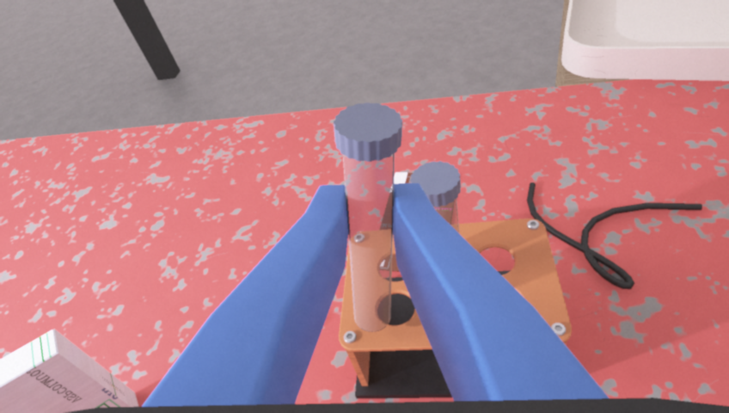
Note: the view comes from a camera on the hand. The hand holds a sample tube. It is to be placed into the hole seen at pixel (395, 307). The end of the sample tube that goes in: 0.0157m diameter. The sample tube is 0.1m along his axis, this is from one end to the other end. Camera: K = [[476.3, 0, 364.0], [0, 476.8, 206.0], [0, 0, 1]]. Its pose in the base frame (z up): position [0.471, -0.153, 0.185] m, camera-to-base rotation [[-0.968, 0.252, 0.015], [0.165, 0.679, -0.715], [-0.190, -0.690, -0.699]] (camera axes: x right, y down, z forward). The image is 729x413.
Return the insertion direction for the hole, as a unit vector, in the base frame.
[0.00, 0.00, -1.00]
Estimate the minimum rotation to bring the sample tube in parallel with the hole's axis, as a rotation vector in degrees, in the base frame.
[0, 10, 0]
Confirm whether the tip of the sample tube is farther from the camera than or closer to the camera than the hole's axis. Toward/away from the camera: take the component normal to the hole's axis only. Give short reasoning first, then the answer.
Bottom at (372, 317), hole at (395, 307)
Gap along the axis ≈ 7.8 mm
Pushed straight in, it lands at (375, 326)
Its miss has a component of 12.2 px closer to the camera
Scale that way ≈ 1.94 px/mm
Offset = 12.2 / 1.94 = 6.3 mm
Answer: closer
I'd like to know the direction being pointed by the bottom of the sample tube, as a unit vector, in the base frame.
[0.17, -0.01, -0.99]
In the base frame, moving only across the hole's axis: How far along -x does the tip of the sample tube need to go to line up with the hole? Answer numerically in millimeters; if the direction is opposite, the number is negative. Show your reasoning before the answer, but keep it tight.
Move right ≈ 11.0 mm, along [-1.00, -0.06, 0.00]
Move farther from the camera ≈ 6.3 mm, along [0.06, -1.00, 0.00]
x: 11.0 × -1.0 + 6.3 × 0.06 = -10.6 mm
Answer: 10.6
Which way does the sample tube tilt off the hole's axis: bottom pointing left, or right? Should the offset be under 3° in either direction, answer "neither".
left
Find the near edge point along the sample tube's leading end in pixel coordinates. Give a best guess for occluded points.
(376, 331)
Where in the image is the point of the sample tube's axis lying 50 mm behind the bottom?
(370, 239)
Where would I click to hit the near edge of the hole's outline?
(400, 323)
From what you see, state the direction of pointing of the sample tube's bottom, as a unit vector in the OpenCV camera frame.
[0.02, 0.72, 0.70]
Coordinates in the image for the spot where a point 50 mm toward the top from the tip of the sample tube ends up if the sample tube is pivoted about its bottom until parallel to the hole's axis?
(347, 242)
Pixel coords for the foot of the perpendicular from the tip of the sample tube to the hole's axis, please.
(393, 297)
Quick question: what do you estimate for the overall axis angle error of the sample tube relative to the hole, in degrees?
10°
